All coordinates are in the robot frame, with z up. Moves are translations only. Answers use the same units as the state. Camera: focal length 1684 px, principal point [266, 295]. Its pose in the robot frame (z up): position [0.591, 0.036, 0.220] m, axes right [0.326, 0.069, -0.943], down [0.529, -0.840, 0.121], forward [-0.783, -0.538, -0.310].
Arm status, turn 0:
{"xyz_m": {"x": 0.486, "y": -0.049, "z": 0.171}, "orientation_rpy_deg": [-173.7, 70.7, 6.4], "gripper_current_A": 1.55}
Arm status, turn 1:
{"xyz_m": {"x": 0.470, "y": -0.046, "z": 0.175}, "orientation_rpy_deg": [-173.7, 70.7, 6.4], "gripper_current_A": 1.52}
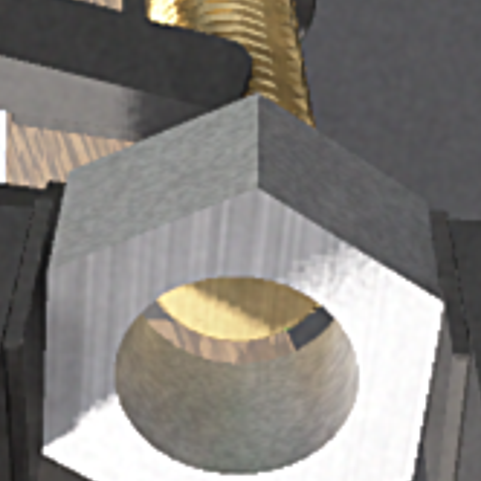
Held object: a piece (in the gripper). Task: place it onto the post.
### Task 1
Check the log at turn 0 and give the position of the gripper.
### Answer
{"x": 0.486, "y": -0.049, "z": 0.171}
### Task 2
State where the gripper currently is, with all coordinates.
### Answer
{"x": 0.470, "y": -0.046, "z": 0.175}
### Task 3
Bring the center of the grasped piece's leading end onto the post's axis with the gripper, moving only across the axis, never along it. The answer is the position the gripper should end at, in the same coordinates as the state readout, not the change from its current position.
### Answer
{"x": 0.470, "y": -0.053, "z": 0.174}
